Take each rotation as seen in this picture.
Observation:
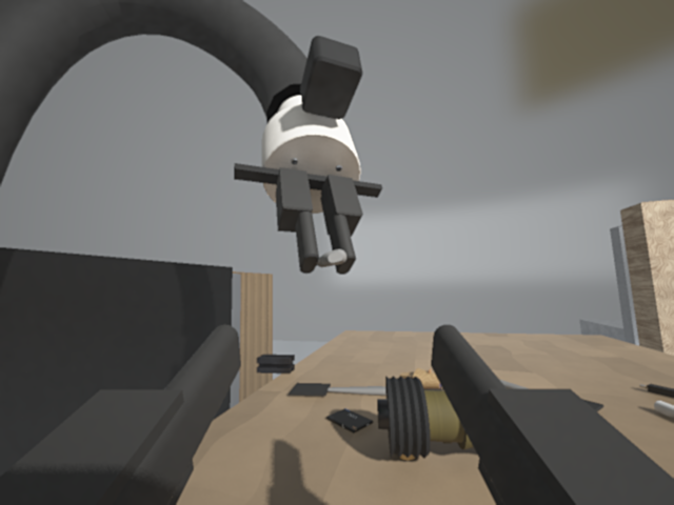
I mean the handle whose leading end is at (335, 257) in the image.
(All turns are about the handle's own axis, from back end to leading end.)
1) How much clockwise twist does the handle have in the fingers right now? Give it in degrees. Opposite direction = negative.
-15
